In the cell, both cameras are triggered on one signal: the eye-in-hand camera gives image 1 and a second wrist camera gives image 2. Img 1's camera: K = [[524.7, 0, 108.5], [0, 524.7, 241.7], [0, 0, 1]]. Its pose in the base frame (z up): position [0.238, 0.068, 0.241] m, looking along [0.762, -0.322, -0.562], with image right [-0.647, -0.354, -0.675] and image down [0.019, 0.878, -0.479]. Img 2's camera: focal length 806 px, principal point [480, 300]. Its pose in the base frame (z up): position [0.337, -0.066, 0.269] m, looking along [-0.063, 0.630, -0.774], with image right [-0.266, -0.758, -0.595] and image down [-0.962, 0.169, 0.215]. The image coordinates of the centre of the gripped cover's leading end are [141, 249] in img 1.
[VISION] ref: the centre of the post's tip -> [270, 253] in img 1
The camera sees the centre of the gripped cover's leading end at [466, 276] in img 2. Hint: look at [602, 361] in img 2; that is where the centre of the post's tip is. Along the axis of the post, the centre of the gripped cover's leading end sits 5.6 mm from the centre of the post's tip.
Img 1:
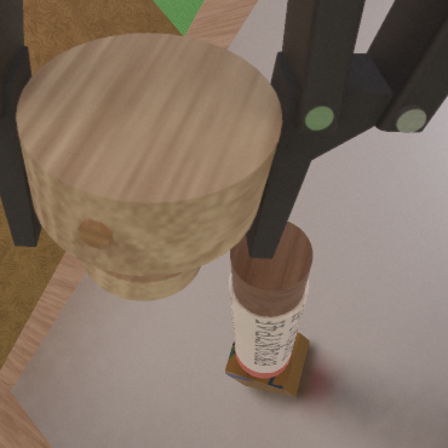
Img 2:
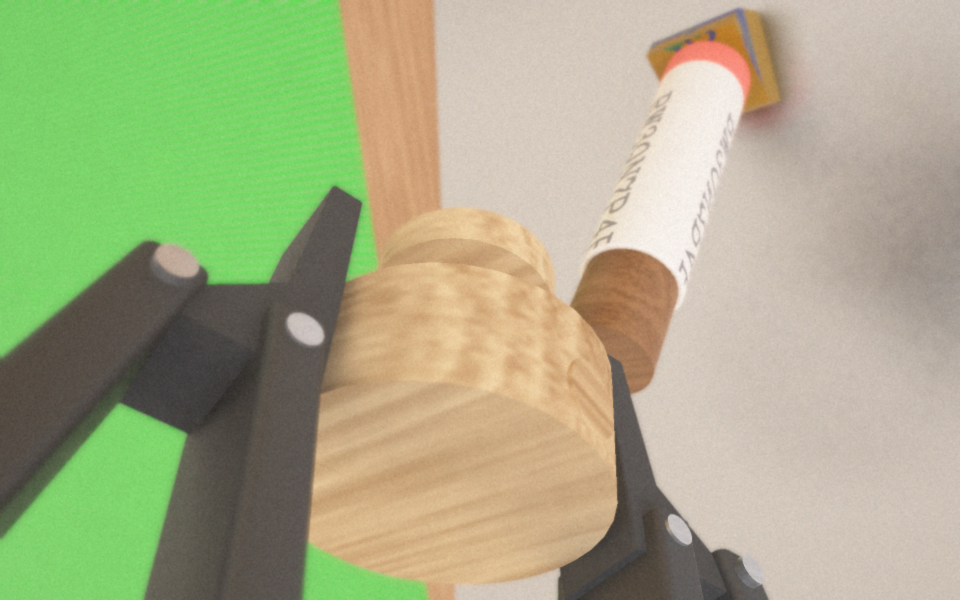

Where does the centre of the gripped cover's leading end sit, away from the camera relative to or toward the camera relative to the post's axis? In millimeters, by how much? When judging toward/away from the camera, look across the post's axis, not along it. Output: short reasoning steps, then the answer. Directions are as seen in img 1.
Img 1: leading end at [141, 249], post at [270, 253]
Img 2: leading end at [466, 276], post at [602, 361]
Let g be the gap along the axis, d the offset away from img 1's camera, and s the offset to the right in img 1
s ≈ -30.8 mm
In img 1 it looks -1.7 mm out along the axis: 0.4 g + 0.88 d + 0.26 s = -1.7
In img 2 it looks -5.5 mm out along the axis: 0.78 g - 0.58 d + 0.23 s = -5.5
Solving: g = 5.5 mm, d = 4.7 mm
Answer: away, 4.7 mm

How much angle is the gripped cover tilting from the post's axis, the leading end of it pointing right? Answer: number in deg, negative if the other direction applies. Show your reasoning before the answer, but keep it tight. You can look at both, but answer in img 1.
Leading end at [141, 249]
30 mm back along its center line: [145, 162]
If it were straight, that would be at [114, 188]
The difference has a component of 32.9 px right
At about 4.89 px/mm, that's 32.9 / 4.89 = 6.7 mm
Its tail end leans asin(6.7 / 30) = 13° that way, so its leading end points left
Answer: -13

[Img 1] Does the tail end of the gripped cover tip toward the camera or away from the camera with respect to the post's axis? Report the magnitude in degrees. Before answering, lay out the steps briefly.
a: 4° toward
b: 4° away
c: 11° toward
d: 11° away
If it were straight, the gripped cover would be seen about 26° from end-on
It's seen about 37° from end-on
Its tail end leans 37 - 26 = 11° away from the camera, so its leading end points toward the camera
Answer: d

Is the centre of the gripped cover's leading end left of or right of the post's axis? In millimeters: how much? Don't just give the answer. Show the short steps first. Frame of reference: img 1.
Leading end at [141, 249], post at [270, 253]
Gap along the axis ≈ 5.6 mm
Pushed straight on, it lands at [145, 258]
Its miss has a component of 123.5 px left
Scale that way ≈ 4.01 px/mm
Offset = 123.5 / 4.01 = 30.8 mm
Answer: left, 30.8 mm

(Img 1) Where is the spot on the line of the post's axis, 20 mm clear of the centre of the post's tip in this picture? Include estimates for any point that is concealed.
[273, 215]

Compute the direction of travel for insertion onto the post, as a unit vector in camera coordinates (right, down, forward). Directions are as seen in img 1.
[0.24, 0.42, 0.88]

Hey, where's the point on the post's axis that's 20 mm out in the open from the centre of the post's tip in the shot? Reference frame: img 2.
[570, 446]

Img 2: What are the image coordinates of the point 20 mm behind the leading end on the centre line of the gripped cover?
[454, 362]

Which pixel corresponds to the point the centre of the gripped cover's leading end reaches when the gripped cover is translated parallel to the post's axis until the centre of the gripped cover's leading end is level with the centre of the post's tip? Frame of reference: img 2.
[478, 255]
